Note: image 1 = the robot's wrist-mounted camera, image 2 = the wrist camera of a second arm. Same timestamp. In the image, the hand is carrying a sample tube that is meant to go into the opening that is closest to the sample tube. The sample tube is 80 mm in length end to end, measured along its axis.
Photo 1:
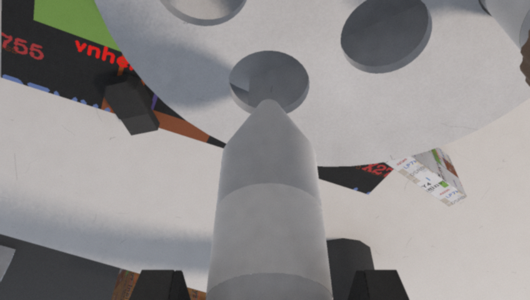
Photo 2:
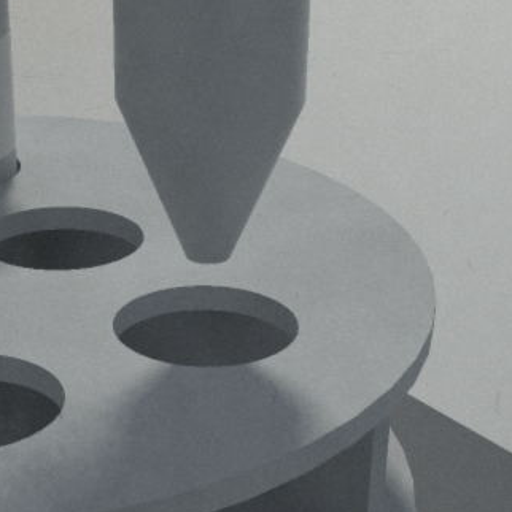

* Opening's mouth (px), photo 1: [268, 86]
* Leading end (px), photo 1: [268, 107]
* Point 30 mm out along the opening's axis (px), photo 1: [268, 155]
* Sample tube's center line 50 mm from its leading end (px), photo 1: [269, 261]
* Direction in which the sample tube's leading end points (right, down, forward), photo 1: [0.00, -0.70, 0.72]
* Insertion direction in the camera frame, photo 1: [0.00, -0.70, 0.72]
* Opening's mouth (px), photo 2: [205, 324]
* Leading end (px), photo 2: [208, 255]
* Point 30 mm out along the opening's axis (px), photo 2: [209, 109]
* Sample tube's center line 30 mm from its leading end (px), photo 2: [211, 28]
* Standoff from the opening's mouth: 10 mm
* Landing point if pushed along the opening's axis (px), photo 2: [207, 324]
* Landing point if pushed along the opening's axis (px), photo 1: [268, 86]

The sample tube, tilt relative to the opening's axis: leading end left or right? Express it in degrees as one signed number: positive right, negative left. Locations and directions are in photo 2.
0

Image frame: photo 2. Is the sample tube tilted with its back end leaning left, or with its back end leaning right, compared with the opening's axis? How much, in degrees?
0 degrees

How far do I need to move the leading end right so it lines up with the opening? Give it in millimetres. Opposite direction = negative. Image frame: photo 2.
0
